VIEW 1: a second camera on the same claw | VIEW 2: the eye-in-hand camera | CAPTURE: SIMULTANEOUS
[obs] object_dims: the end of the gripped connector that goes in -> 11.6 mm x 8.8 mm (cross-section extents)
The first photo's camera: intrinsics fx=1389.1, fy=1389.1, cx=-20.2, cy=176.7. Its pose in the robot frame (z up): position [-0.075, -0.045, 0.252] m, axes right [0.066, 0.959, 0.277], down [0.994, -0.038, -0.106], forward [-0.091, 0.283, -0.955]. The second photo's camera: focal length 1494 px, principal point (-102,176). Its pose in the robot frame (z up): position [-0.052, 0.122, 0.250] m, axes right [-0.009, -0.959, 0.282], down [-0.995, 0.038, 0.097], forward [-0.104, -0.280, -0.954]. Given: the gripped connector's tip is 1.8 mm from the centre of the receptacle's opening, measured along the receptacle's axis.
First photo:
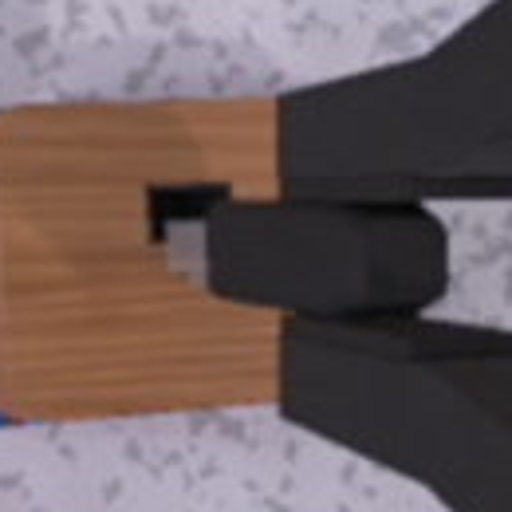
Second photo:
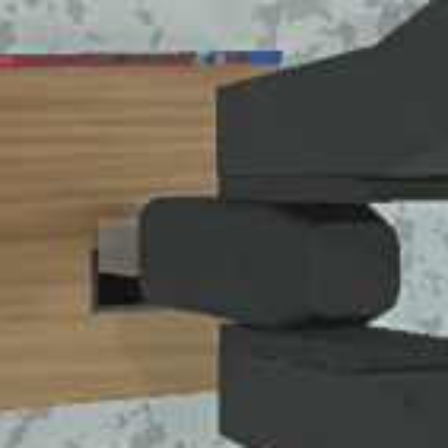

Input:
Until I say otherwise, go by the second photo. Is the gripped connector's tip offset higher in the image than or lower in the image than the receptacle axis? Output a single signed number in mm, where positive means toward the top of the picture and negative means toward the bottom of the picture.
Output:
4.2

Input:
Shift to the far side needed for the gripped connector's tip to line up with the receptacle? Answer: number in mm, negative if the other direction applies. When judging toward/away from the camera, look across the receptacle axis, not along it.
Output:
2.6

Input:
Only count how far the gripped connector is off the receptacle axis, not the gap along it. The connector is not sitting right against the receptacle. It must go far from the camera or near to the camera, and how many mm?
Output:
Far from the camera, by 2.6 mm.

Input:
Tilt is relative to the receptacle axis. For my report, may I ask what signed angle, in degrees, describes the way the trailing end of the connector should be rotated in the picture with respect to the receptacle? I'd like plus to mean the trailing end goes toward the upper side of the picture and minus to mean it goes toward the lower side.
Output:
-5°

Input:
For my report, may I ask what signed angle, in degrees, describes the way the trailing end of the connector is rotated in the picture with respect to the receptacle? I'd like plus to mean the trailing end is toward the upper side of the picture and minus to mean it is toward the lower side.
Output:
+5°

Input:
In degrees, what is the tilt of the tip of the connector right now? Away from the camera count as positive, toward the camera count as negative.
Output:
+2°

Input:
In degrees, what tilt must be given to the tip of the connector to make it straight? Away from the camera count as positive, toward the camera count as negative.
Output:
-2°
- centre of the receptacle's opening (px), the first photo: (190,212)
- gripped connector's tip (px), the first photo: (205,245)
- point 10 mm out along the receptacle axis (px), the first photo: (222,206)
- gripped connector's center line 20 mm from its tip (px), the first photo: (275,251)
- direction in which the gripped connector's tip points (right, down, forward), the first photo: [-0.28, 0.02, 0.96]
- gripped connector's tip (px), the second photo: (138,243)
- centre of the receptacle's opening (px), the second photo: (138,278)
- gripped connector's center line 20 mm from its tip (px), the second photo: (212,252)
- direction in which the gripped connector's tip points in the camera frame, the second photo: [-0.28, -0.01, 0.96]
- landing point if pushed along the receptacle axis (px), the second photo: (132,242)
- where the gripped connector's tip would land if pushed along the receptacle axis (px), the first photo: (199,246)

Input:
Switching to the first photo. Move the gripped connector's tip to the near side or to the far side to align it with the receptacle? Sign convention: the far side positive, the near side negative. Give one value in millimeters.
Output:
-0.4

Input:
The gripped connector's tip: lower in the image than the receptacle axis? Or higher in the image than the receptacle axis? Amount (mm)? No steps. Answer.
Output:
4.9 mm lower
